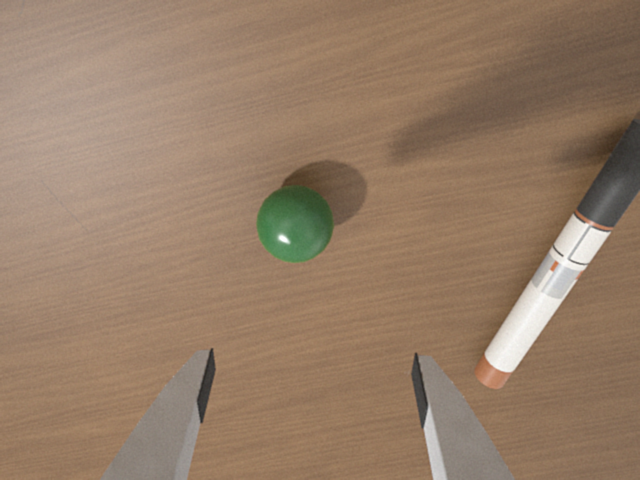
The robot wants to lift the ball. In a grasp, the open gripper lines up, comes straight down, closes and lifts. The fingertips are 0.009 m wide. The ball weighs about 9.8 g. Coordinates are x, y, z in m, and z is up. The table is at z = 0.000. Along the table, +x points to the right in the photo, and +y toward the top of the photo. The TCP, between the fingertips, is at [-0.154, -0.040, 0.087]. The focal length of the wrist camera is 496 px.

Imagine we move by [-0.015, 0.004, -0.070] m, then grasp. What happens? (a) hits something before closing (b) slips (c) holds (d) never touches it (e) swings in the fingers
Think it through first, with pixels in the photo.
Open fingertips: [208, 222] and [349, 226]
Their height above the table: 0.017 m
Way in: clear.
The fingers overlap it by 0.014 m from their tips.
Width at the pads: 0.031 m
Once gripped, the pads press on it about 10° from head-on.
Weight: about 9.8 g
Center of mass: [295, 224], 0.001 m horizontally from the middle of where it's gripped
The pads can hold that.
Answer: c

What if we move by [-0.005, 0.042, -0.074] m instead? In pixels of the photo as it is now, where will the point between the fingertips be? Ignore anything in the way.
[302, 129]

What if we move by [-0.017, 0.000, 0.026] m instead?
[242, 439]

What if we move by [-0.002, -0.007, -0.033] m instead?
[309, 304]

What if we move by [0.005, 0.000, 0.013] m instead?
[331, 396]

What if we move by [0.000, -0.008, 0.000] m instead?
[314, 379]

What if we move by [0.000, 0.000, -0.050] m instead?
[316, 261]

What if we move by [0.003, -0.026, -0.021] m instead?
[323, 370]

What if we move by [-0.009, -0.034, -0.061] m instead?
[295, 311]
